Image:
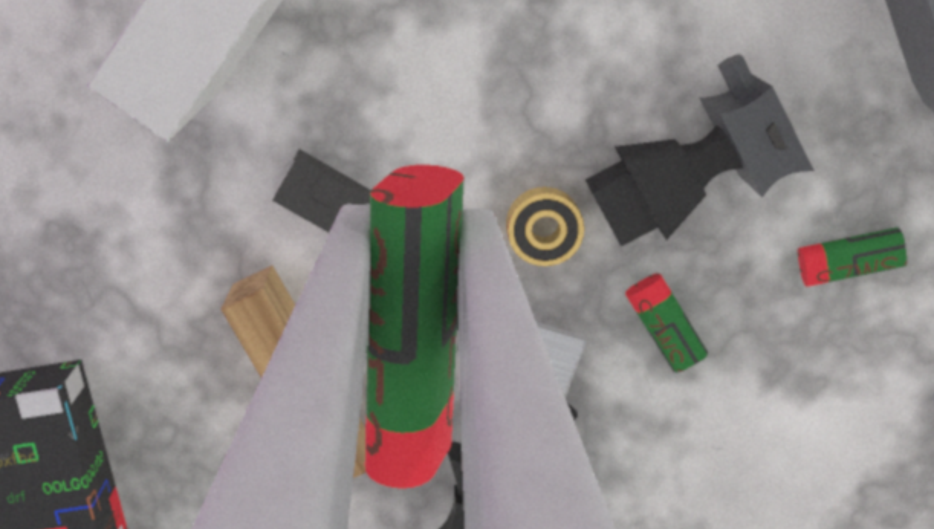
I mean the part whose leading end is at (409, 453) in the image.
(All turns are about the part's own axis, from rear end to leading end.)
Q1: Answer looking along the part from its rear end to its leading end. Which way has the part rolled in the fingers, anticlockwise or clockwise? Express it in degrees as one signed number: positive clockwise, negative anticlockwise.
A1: 18
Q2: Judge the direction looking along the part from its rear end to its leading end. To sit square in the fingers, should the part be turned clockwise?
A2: no
